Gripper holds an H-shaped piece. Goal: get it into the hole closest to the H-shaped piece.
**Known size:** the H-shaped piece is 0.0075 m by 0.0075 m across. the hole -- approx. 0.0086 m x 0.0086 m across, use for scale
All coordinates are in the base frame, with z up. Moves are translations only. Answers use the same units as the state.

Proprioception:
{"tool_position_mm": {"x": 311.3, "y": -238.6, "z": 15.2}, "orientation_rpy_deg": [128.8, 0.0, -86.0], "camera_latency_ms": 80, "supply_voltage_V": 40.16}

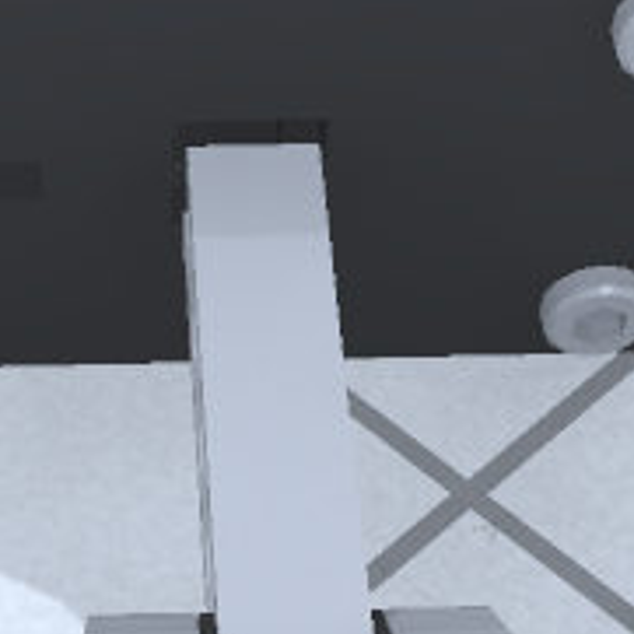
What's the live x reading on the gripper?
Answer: 311.3 mm
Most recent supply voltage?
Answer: 40.16 V
